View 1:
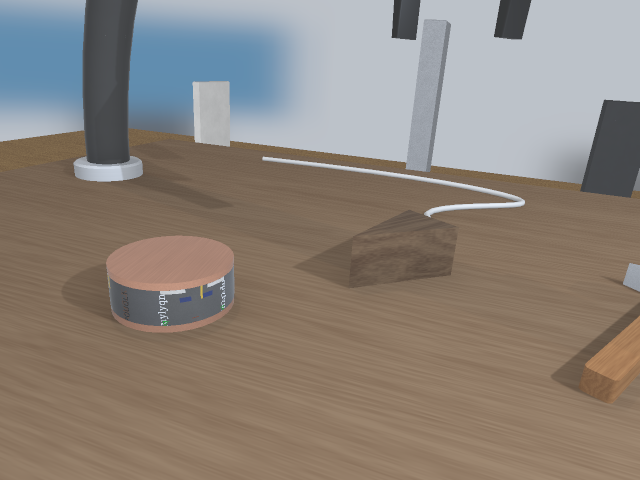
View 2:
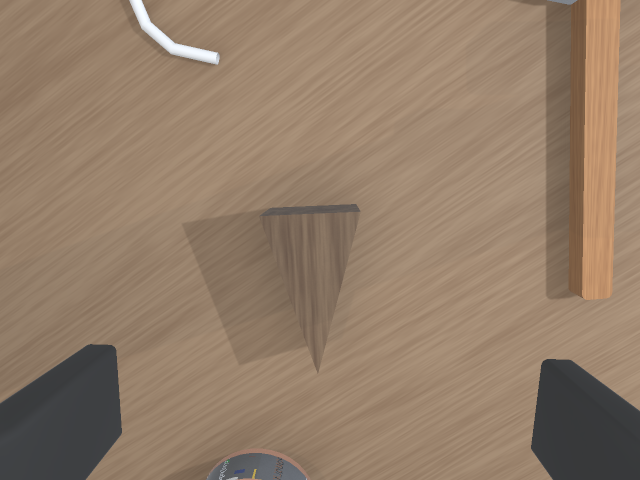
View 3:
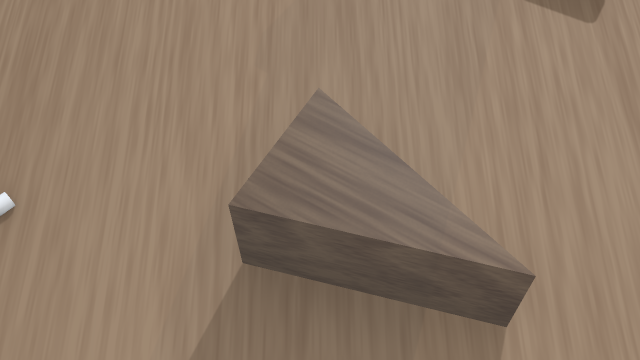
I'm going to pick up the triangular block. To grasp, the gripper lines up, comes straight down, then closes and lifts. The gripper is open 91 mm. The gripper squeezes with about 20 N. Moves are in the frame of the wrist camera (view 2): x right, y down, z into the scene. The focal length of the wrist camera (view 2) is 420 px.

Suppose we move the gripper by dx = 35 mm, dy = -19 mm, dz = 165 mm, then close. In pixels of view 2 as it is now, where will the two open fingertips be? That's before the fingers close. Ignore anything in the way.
(304, 263) and (454, 268)

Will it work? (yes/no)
no

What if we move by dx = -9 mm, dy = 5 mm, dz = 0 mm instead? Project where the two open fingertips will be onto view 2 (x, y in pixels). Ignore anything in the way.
(78, 415) and (494, 431)

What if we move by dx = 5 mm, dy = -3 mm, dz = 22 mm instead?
(175, 350) and (511, 361)

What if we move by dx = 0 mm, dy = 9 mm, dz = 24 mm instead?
(160, 394) and (491, 406)
